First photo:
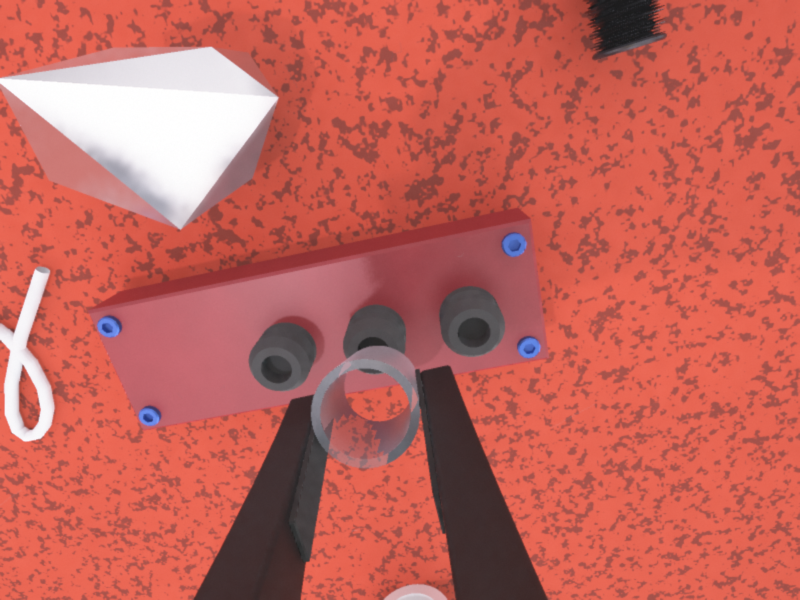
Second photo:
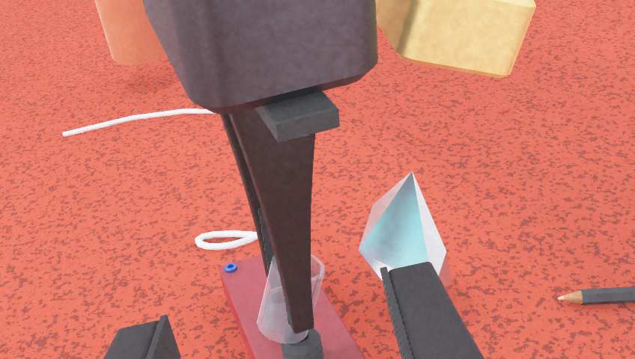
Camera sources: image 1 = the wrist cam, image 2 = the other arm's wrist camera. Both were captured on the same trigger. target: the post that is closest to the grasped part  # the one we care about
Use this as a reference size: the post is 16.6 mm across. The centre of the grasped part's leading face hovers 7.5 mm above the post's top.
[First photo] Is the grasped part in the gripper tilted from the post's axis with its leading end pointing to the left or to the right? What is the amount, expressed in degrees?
right, 4°
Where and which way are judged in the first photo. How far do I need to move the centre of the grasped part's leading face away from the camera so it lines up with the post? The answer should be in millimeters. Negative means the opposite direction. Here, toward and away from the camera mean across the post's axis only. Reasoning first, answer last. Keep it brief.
The first photo: leading end at [378, 386], post at [373, 351]
The second photo: leading end at [282, 326], post at [299, 334]
Let g be the gap along the axis, d the offset away from the first photo's camera, and s the offset to the right in the first photo
s ≈ 2.7 mm
In the first photo it looks 8.4 mm out along the axis: 0.44 g + 0.9 d - 0.02 s = 8.4
In the second photo it looks 4.4 mm out along the axis: 0.74 g + 0.11 d - 0.66 s = 4.4
Solving: g = 7.5 mm, d = 5.7 mm
=> -5.7
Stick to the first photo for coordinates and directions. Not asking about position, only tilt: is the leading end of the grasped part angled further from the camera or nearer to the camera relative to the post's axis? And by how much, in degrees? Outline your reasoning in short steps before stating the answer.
If it were straight, the grasped part would be seen about 30° from end-on
It's seen about 11° from end-on
Its back end leans 30 - 11 = 19° nearer to the camera, so its leading end points further from the camera
=> further, 19°
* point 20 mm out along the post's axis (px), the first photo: [365, 391]
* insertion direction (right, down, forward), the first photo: [0.03, -0.34, 0.94]
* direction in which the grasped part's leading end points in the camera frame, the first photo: [0.04, 0.01, 1.00]
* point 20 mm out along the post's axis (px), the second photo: [292, 296]
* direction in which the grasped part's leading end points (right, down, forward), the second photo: [-0.23, 0.87, 0.44]
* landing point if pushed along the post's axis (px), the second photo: [285, 340]
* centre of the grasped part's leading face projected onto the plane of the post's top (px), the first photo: [380, 372]
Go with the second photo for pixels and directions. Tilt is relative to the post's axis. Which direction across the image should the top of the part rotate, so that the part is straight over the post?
Left
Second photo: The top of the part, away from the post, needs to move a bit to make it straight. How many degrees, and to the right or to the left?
21° to the left
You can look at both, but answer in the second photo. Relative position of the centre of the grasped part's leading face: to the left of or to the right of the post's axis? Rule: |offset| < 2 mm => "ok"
left
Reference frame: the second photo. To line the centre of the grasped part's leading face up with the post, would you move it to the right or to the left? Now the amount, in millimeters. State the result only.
right, 6.1 mm
